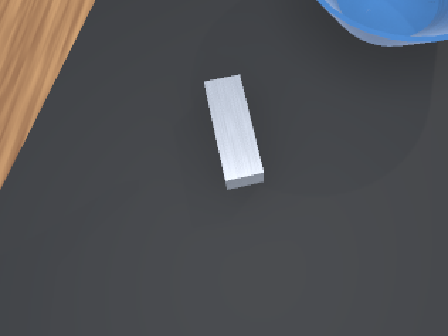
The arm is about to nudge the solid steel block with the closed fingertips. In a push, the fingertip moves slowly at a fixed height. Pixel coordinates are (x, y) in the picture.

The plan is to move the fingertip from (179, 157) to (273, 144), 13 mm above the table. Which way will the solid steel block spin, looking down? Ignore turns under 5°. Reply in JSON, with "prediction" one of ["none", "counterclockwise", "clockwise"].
{"prediction": "counterclockwise"}
